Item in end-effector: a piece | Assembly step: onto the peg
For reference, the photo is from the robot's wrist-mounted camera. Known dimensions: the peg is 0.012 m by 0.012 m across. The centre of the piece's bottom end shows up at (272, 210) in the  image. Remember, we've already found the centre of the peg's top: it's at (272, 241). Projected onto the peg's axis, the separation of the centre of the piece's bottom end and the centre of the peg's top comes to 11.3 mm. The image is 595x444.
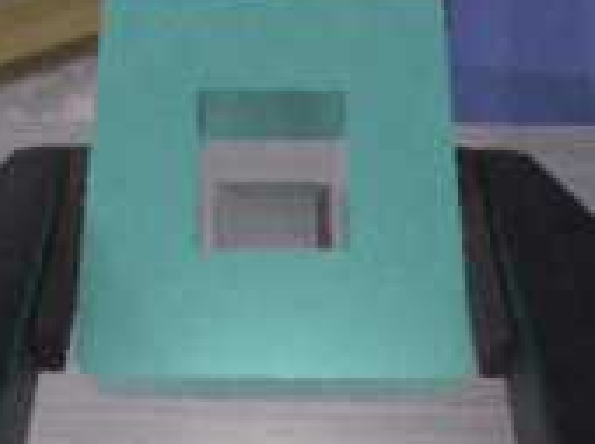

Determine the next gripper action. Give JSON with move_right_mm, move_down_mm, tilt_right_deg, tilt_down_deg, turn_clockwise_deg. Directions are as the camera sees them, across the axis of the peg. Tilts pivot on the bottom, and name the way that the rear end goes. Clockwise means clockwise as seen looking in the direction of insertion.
{"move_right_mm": 0.0, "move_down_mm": 0.3, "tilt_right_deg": 0, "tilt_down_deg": 0, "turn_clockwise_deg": 0}

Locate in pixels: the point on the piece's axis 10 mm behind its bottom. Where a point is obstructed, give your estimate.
(272, 183)

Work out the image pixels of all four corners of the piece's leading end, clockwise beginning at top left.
(120, 46), (426, 48), (450, 402), (93, 398)

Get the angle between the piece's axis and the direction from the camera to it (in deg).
13

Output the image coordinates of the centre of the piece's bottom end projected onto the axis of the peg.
(272, 214)

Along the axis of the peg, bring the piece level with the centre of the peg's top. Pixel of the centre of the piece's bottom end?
(272, 238)
